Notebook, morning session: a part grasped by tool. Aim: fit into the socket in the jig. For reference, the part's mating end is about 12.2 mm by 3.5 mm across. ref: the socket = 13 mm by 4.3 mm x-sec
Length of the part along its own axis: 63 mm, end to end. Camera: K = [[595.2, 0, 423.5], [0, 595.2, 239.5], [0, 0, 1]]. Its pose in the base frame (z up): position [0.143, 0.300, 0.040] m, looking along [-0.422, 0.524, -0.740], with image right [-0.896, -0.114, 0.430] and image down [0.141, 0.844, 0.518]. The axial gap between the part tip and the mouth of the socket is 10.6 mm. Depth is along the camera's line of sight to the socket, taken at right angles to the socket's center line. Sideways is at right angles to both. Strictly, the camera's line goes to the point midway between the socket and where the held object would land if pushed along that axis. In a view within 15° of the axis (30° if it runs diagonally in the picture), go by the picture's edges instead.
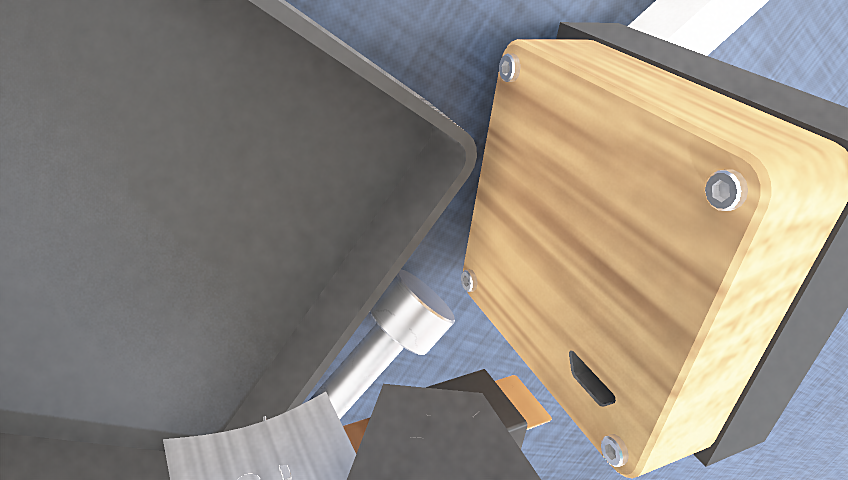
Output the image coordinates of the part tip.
(531, 401)
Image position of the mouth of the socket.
(589, 381)
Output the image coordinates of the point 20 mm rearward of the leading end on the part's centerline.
(440, 434)
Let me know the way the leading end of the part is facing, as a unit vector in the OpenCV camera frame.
[0.88, -0.17, 0.44]
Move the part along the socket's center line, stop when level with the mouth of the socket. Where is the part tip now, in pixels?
(575, 388)
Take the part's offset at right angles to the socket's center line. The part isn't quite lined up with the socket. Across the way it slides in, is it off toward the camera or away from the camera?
away
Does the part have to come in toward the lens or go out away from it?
in
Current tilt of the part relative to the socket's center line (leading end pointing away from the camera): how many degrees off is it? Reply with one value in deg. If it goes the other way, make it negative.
0
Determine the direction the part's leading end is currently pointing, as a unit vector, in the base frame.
[-1.00, -0.01, -0.03]
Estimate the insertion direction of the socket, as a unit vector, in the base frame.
[-1.00, 0.00, 0.00]
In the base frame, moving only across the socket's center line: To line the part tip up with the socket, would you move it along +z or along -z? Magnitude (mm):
2.6 mm +z
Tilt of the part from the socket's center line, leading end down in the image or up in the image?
Up
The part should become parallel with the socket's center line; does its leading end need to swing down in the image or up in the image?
Down
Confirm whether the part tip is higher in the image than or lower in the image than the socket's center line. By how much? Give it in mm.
0.4 mm lower
